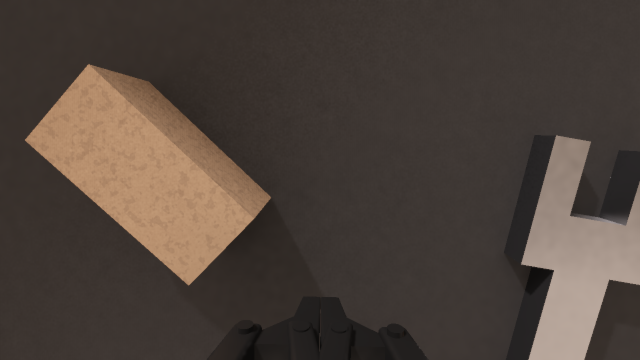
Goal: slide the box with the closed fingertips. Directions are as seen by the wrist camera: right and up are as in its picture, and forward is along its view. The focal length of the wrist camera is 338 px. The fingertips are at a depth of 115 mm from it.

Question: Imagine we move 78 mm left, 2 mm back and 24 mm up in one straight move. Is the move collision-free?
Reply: No
